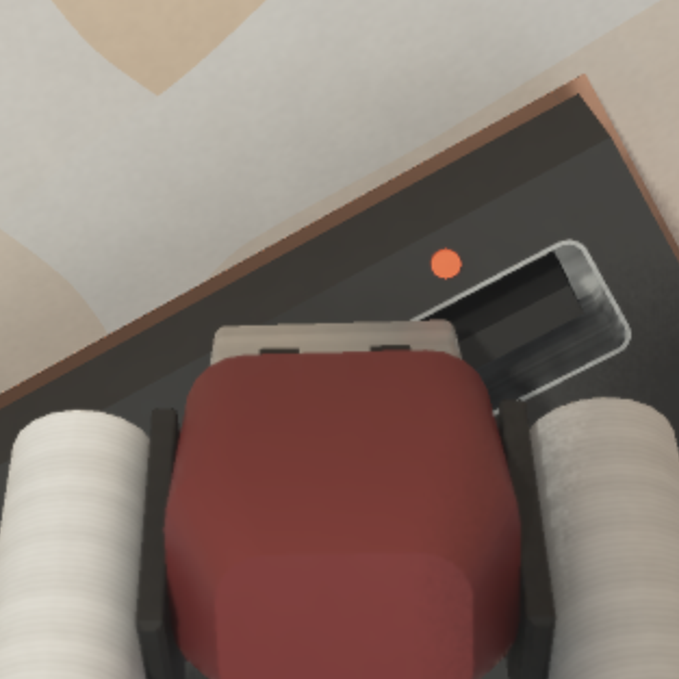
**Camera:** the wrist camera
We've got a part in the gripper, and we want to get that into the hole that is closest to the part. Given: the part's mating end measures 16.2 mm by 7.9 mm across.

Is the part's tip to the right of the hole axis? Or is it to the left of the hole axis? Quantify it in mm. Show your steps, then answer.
Leading end at (335, 376), hole at (494, 346)
Gap along the axis ≈ 3.9 mm
Pushed straight in, it lands at (334, 355)
Its miss has a component of 158.9 px to the left
Scale that way ≈ 14.37 px/mm
Offset = 158.9 / 14.37 = 11.1 mm
=> left, 11.1 mm
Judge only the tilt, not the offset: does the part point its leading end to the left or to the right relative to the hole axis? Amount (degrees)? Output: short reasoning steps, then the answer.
Leading end at (335, 376)
30 mm back along its center line: (343, 603)
If it were straight, that would be at (342, 600)
The difference has a component of 0.2 px to the right
At about 19.81 px/mm, that's 0.2 / 19.81 = 0.0 mm
Its back end leans asin(0.0 / 30) = 0° that way
=> 0 degrees
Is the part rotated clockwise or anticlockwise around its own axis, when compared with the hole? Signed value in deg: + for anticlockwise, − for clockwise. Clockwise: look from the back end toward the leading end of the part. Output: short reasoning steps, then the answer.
Across its leading end, its midline runs from (217, 379) to (455, 373)
Matched to the hole, that would run from (233, 429) to (440, 321)
So it's rolled about 28° clockwise
=> -28
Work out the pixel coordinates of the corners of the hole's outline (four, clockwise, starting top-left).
(358, 352), (575, 238), (632, 340), (417, 449)
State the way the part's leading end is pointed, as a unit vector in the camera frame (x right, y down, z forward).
[0.07, -0.32, 0.95]
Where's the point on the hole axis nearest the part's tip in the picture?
(500, 367)
